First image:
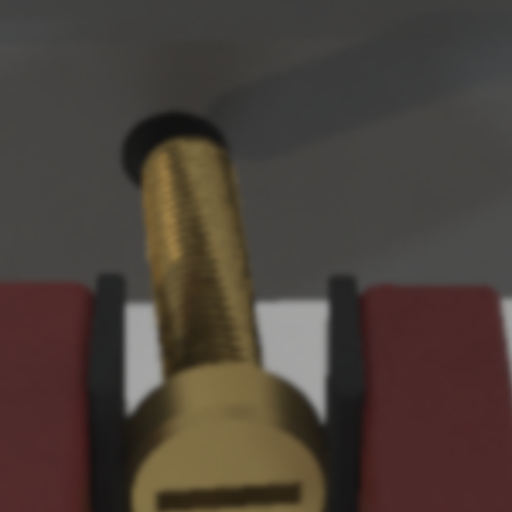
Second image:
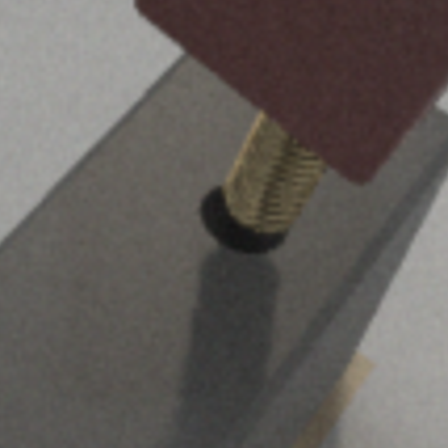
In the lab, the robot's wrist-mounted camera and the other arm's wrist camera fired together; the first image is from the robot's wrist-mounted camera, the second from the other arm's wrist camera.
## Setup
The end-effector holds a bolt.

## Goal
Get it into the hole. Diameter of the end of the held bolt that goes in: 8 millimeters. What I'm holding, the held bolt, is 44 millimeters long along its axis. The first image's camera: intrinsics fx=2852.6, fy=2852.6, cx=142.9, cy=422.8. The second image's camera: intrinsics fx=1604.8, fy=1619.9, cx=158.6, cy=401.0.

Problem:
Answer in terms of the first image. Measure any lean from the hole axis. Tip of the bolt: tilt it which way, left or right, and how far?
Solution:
4° to the right
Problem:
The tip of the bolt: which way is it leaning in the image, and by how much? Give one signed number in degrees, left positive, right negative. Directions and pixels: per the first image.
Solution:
4°
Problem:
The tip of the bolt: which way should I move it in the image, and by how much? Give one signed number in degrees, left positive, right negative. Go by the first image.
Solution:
-4°
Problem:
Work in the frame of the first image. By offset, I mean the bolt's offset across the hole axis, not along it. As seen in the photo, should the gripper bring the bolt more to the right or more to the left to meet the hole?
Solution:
It should bring it more to the left.
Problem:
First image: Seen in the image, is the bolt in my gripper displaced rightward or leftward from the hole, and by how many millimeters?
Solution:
Rightward, 1 mm
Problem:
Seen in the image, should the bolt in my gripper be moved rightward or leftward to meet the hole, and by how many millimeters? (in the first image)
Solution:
Leftward, 1 mm
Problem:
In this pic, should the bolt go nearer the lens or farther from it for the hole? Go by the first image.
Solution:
Farther
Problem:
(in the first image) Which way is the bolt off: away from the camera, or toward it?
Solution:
toward
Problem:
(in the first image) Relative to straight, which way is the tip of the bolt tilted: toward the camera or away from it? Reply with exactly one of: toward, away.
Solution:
away
